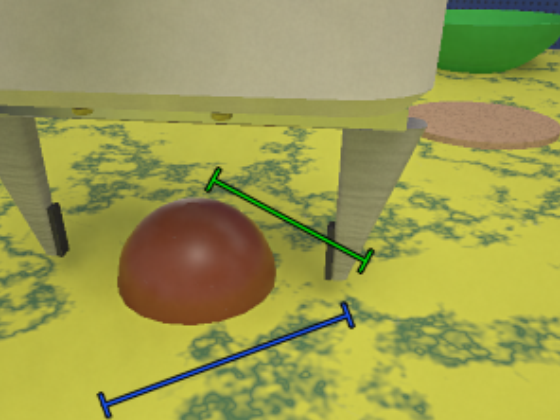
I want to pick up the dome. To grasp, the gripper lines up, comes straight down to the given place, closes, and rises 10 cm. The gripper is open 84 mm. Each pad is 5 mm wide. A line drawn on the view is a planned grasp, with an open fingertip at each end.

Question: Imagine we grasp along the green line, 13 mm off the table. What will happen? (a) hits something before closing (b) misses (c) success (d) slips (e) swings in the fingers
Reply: b
